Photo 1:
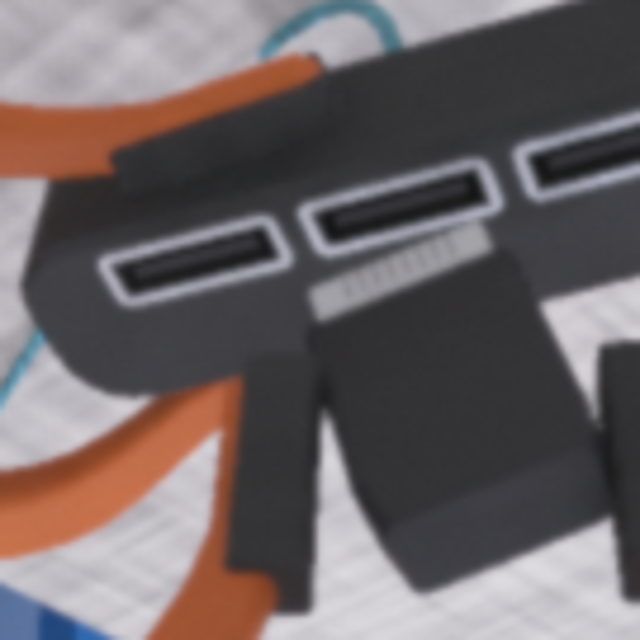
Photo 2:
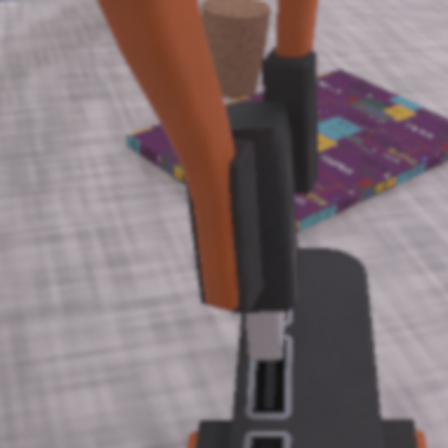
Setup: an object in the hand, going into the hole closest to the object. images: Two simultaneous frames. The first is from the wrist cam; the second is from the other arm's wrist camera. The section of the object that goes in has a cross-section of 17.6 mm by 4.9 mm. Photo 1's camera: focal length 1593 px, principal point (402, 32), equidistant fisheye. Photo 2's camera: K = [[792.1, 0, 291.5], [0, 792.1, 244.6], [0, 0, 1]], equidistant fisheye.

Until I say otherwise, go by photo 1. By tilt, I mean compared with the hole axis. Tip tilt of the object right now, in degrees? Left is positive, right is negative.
+12°
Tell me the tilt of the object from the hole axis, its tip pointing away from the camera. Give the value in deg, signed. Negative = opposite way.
7
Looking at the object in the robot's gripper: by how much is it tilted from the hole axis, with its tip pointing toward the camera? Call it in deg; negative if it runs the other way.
-7
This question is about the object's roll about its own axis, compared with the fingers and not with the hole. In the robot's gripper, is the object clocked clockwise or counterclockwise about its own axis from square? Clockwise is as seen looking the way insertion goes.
Counterclockwise
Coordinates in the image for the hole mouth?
(400, 208)
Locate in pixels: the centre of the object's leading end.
(401, 272)
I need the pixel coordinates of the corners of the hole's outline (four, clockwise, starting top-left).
(308, 211), (477, 165), (493, 204), (326, 248)
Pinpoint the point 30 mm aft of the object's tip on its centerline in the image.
(481, 471)
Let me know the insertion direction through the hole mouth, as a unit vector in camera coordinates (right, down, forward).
[0.00, -0.54, 0.84]
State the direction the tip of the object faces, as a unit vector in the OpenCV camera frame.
[-0.22, -0.42, 0.88]
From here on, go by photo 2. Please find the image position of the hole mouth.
(270, 374)
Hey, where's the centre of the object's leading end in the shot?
(268, 333)
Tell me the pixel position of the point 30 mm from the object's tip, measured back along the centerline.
(254, 156)
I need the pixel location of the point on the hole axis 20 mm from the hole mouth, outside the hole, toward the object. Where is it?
(266, 285)
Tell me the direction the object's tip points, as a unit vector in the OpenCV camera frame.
[0.06, 0.92, 0.38]
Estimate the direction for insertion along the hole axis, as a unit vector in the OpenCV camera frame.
[0.02, 0.80, 0.59]
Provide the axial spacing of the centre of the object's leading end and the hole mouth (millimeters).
10 mm
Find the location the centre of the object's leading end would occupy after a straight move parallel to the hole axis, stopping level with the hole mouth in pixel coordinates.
(270, 374)
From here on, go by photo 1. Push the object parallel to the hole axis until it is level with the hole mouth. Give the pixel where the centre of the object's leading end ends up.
(400, 208)
